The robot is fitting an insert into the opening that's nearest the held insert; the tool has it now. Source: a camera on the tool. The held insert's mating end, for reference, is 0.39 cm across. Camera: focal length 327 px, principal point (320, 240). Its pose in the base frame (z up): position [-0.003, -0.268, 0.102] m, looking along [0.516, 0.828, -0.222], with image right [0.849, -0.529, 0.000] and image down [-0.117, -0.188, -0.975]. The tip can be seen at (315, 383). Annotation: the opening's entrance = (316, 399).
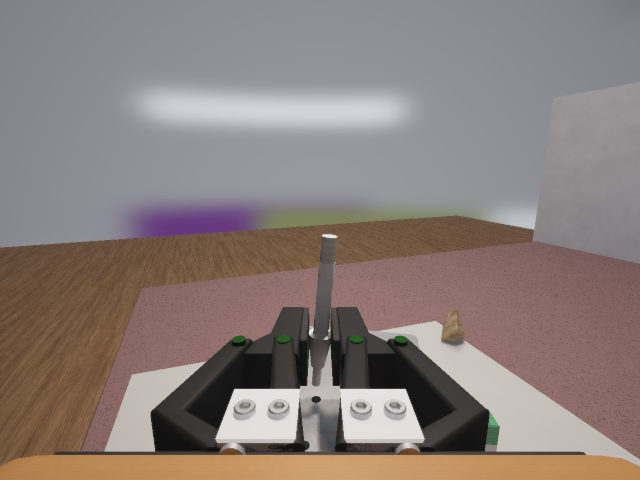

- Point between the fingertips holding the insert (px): (320, 326)
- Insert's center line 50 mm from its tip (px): (325, 278)
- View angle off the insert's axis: 53°
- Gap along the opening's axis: 9 mm
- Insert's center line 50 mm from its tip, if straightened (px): (315, 278)
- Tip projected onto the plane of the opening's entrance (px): (316, 401)
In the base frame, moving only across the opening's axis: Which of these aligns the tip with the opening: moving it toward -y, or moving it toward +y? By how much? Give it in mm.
+y, 1 mm
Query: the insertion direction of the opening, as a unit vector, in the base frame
[0.00, 0.00, -1.00]
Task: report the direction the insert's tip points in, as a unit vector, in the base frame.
[-0.07, 0.05, -1.00]
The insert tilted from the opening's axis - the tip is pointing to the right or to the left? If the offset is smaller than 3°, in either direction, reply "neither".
Left
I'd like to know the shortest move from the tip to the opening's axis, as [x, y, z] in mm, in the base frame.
[0.7, 1.0, 0.0]
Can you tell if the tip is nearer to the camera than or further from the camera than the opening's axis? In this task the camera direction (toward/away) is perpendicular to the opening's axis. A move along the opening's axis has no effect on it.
Nearer
